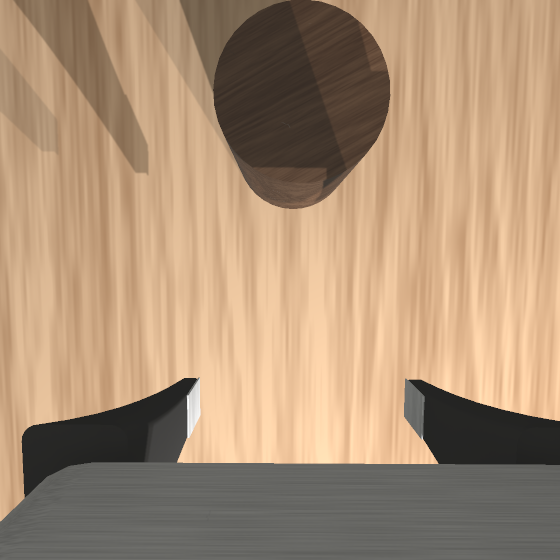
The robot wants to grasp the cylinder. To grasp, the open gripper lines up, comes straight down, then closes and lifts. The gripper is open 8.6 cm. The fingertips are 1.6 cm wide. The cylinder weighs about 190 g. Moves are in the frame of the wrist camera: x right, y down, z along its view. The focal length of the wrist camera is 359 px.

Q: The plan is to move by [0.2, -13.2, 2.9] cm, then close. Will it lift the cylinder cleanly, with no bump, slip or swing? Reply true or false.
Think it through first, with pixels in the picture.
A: Open fingertips: [216, 114] and [387, 116]
Their height above the table: 4.5 cm
Way in: clear.
The fingers overlap it by 4.0 cm from their tips.
Width at the pads: 6.9 cm
Once gripped, the pads press on it head-on.
Weight: about 190 g
Center of mass: [296, 130], 0.6 cm horizontally from the middle of where it's gripped
The pads can hold that.
Answer: true
